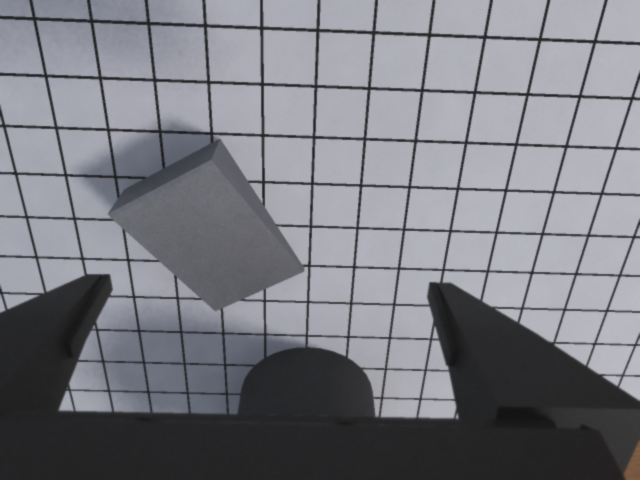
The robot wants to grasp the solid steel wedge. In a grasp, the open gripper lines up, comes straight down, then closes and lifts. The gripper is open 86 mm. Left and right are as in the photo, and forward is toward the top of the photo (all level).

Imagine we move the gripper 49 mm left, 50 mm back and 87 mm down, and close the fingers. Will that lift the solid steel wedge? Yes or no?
No

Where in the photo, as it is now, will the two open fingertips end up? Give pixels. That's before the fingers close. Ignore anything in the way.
[82, 262] and [275, 267]

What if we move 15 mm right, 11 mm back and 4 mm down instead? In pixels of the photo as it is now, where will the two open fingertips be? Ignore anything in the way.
[176, 304] and [474, 311]
